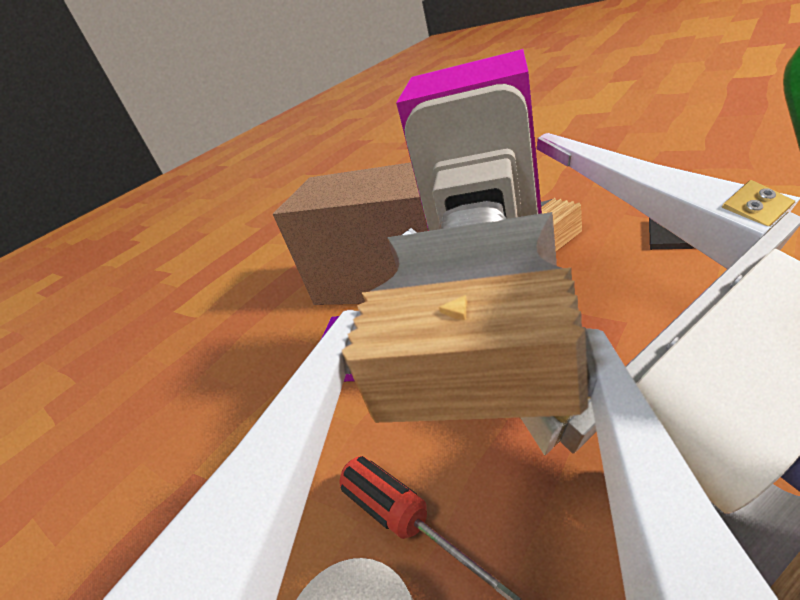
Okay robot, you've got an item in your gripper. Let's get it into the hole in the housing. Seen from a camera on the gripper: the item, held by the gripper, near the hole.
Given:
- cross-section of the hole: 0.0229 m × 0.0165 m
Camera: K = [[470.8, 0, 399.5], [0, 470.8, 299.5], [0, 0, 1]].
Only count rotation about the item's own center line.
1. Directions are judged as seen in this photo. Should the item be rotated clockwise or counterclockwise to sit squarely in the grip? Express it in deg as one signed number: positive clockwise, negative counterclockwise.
13

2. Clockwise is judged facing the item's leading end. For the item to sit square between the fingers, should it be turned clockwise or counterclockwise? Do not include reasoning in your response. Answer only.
counterclockwise

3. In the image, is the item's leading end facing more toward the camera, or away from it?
away

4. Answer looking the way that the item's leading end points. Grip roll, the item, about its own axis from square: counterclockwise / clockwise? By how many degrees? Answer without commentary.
13 degrees counterclockwise

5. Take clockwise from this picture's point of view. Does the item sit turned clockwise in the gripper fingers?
no
